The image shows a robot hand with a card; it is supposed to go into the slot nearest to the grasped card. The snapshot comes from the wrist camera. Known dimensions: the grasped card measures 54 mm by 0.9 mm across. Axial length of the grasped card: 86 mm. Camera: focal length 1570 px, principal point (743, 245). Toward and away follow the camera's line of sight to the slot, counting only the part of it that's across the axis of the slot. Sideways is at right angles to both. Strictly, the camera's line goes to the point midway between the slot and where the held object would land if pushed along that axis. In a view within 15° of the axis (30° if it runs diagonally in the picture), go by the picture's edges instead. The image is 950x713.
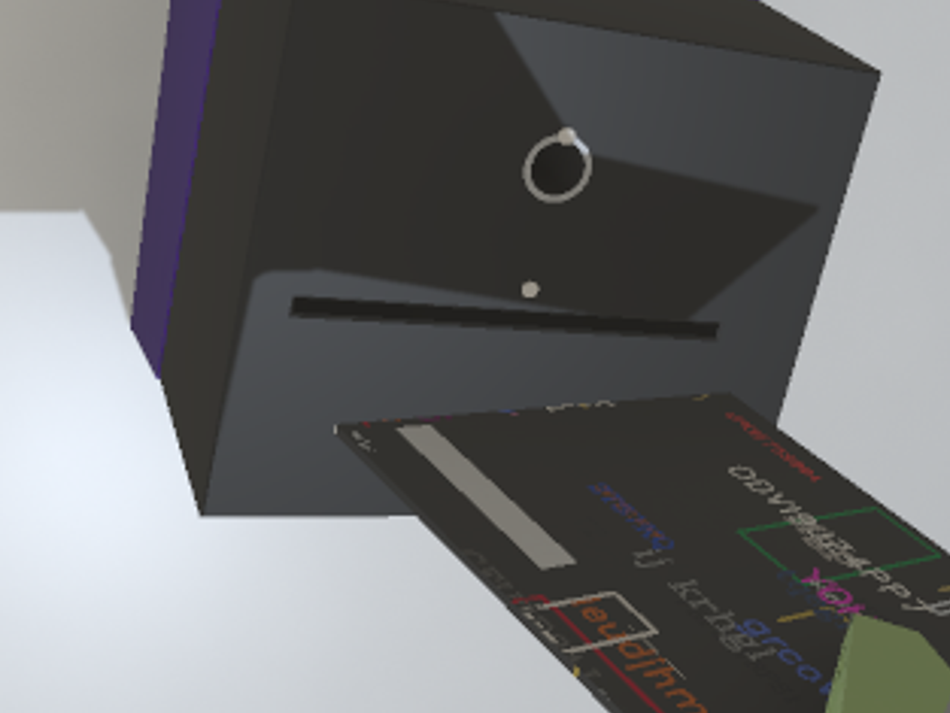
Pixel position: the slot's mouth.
(521, 320)

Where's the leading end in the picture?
(552, 409)

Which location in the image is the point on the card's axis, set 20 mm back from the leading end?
(663, 502)

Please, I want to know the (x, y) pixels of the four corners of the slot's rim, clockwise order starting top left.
(300, 299), (717, 325), (714, 338), (297, 314)

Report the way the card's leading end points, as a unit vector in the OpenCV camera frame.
[-0.64, -0.41, 0.65]

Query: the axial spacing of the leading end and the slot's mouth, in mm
20.7

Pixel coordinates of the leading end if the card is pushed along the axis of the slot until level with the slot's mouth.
(494, 328)

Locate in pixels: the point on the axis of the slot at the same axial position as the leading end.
(581, 399)

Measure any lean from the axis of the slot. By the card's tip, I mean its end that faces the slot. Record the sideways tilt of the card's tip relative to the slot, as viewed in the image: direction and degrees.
Left, 10°

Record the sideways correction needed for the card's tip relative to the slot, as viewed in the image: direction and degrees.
Right, 10°

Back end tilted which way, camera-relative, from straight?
Away from the camera.

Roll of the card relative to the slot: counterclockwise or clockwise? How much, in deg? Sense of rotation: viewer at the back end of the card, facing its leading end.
2° clockwise

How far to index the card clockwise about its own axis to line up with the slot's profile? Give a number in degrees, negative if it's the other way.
-2

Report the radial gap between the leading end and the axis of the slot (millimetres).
3.5
